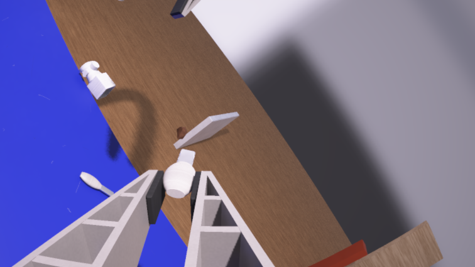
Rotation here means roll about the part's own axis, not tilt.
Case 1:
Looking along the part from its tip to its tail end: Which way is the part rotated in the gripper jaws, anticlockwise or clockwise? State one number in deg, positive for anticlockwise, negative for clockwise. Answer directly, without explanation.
11.8
